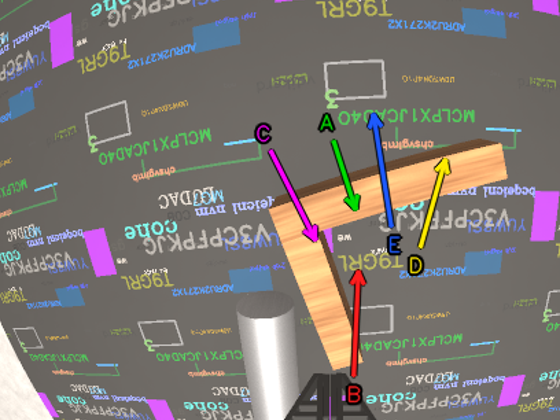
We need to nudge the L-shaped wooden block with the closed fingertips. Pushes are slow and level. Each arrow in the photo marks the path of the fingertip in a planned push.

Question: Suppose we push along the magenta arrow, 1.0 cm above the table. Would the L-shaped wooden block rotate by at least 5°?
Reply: Yes
